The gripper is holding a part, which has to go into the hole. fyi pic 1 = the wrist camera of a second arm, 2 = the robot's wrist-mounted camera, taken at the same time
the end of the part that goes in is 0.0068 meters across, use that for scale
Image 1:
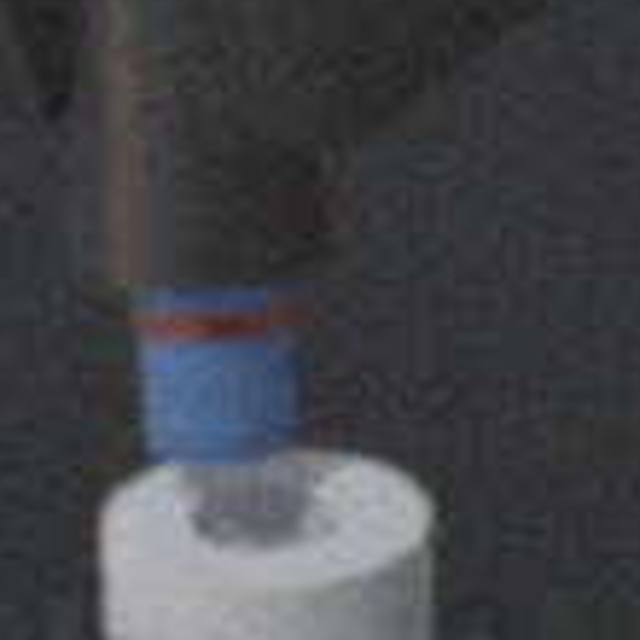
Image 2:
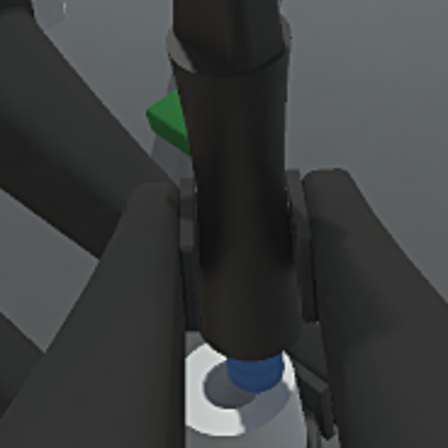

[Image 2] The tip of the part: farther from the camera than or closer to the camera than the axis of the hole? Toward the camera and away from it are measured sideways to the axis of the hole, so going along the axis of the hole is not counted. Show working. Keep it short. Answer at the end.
Image 2: tip at (255, 370), hole at (232, 383)
Image 1: tip at (222, 446), hole at (266, 516)
Let g be the gap along the axis, d the offset away from image 2's camera, and s the offset to the right in image 2
s ≈ 3.1 mm
In image 2 it looks 0.8 mm out along the axis: 0.68 g + 0.74 d - 0.01 s = 0.8
In image 1 it looks 3.3 mm out along the axis: 0.91 g - 0.35 d + 0.24 s = 3.3
Solving: g = 2.4 mm, d = -1.1 mm
Final answer: closer

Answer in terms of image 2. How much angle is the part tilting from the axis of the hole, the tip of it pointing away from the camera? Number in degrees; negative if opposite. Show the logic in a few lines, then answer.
Tip at (255, 370)
50 mm back along its center line: (228, 33)
If it were straight, that would be at (174, 24)
The difference has a component of 18.3 px closer to the camera
At about 5.61 px/mm, that's 18.3 / 5.61 = 3.3 mm
Its back end leans asin(3.3 / 50) = 4° that way, so its tip points farther from the camera
Final answer: 4

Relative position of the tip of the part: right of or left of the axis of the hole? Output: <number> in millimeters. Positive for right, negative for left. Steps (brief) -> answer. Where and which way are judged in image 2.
Tip at (255, 370), hole at (232, 383)
Gap along the axis ≈ 2.4 mm
Pushed straight in, it lands at (259, 384)
Its miss has a component of 25.9 px right
Scale that way ≈ 8.42 px/mm
Offset = 25.9 / 8.42 = 3.1 mm
Final answer: 3.1

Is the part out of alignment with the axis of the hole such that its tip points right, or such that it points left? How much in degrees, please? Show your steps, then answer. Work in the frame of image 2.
Tip at (255, 370)
50 mm back along its center line: (228, 33)
If it were straight, that would be at (174, 24)
The difference has a component of 49.8 px right
At about 9.92 px/mm, that's 49.8 / 9.92 = 5.0 mm
Its back end leans asin(5.0 / 50) = 6° that way, so its tip points left
Final answer: 6 degrees left
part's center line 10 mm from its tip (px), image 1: (204, 238)
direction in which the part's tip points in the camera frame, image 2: [0.08, 0.86, 0.51]
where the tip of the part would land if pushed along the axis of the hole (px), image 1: (223, 493)
